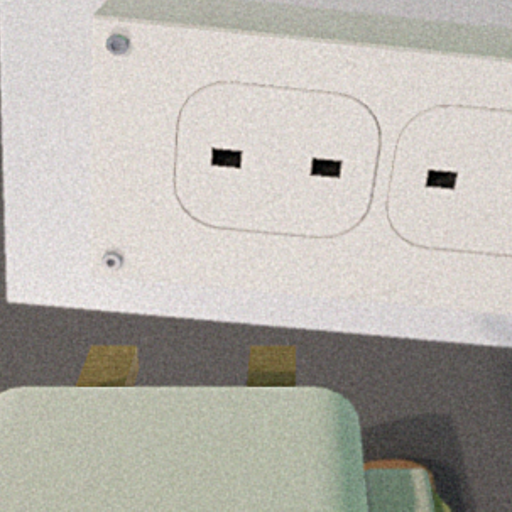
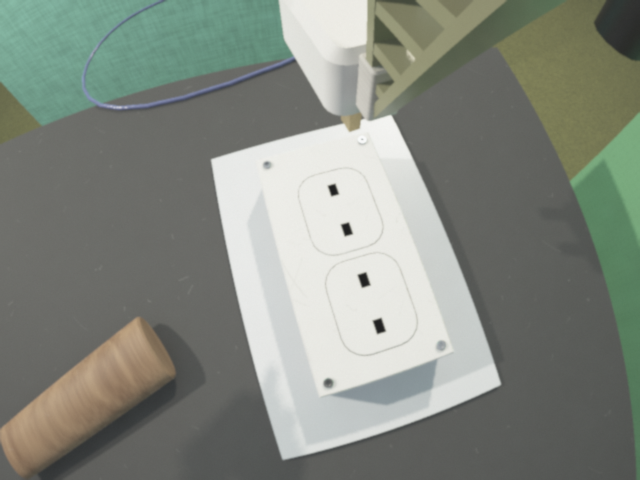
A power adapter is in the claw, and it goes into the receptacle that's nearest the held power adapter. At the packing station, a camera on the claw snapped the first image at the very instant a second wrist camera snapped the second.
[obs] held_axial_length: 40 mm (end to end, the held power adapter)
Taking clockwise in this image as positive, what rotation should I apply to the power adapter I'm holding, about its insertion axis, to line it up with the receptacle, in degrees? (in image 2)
+6°
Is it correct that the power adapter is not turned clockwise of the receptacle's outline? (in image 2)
Yes
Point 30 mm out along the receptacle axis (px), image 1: [271, 232]
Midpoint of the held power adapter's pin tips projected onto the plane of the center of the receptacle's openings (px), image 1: [233, 156]
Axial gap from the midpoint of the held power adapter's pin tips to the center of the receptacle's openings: 66.1 mm
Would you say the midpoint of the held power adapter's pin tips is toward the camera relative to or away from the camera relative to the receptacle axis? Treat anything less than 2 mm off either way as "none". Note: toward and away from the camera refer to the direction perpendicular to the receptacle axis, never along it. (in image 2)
Away
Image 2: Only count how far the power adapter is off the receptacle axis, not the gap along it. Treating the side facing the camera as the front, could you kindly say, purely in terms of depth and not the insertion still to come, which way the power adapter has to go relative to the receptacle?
Toward the front
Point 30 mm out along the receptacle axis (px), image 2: [341, 178]
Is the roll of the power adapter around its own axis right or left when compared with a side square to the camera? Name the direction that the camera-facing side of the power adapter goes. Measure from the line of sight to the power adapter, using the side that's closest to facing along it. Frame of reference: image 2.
Right
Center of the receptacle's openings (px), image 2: [340, 209]
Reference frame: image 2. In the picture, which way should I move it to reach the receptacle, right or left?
right
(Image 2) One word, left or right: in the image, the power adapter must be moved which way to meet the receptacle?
right
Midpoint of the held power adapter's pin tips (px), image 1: [194, 354]
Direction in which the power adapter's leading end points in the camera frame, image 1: [0.00, -0.36, 0.93]
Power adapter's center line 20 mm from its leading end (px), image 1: [172, 467]
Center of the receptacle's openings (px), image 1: [276, 163]
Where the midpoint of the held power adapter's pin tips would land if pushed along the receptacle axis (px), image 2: [335, 192]
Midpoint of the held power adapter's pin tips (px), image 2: [336, 101]
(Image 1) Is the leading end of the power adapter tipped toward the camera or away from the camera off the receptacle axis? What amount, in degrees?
0°
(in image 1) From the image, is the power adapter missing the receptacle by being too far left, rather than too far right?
Yes
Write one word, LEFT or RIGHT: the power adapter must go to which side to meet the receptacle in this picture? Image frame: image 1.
RIGHT
